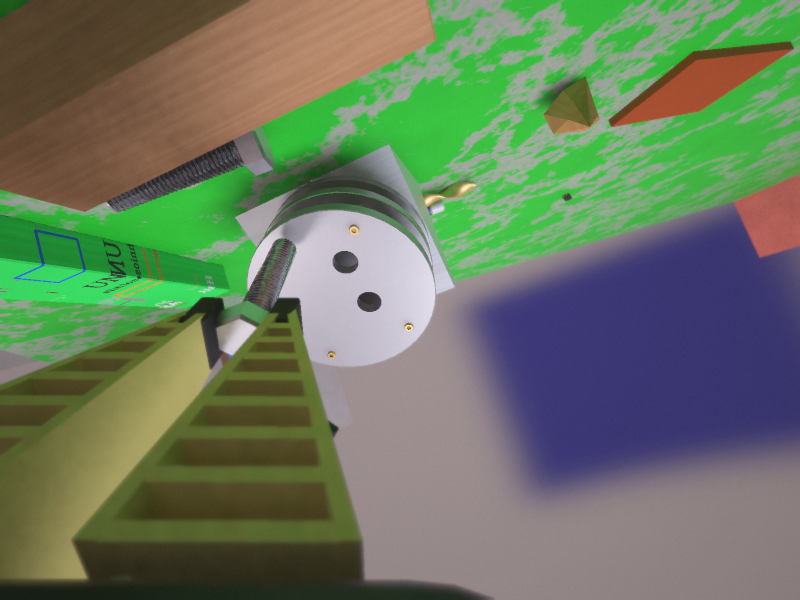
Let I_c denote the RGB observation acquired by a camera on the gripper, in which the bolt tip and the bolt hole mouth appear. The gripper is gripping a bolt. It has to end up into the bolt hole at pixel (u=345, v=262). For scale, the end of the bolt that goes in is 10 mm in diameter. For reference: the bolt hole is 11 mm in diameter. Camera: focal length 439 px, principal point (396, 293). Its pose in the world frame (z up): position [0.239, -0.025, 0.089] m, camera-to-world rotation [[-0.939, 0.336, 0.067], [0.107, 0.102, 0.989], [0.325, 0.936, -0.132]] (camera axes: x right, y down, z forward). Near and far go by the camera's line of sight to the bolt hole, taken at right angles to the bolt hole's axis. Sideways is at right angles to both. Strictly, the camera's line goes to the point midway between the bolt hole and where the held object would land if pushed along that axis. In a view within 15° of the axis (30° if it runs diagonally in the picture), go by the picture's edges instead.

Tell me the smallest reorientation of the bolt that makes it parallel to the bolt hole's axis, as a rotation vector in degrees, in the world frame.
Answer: [0, 0, 0]
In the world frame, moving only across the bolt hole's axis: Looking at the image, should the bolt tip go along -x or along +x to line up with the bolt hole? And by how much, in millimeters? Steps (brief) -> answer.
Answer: Move right ≈ 24.6 mm, along [-0.76, 0.33, 0.56]
Move farther from the camera ≈ 1.2 mm, along [0.63, 0.55, 0.54]
x: 24.6 × -0.76 + 1.2 × 0.63 = -17.9 mm
Answer: -x, 17.9 mm
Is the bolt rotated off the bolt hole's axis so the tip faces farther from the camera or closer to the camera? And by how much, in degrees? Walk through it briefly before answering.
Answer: If it were straight, the bolt would be seen about 31° from end-on
It's seen about 31° from end-on
Its tail end leans 31 - 31 = 0°
Answer: 0°
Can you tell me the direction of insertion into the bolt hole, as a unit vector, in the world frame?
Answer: [-0.13, 0.77, -0.63]
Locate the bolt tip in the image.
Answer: (284, 248)
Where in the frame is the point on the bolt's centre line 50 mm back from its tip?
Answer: (248, 327)
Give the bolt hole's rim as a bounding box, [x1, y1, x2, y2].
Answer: [332, 250, 358, 273]
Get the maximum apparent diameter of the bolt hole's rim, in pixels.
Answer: 26 px
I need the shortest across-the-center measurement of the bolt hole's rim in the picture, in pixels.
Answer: 23 px
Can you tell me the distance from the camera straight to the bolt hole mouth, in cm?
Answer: 18.5 cm
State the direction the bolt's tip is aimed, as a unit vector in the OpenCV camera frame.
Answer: [0.00, -0.55, 0.83]
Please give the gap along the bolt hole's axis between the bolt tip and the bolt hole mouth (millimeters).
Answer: 6.8 mm
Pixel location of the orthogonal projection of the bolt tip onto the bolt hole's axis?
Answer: (343, 270)
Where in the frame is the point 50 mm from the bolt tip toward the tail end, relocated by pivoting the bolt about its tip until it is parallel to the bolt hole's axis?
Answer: (248, 327)
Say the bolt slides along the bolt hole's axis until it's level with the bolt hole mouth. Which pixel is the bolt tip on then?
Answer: (288, 240)
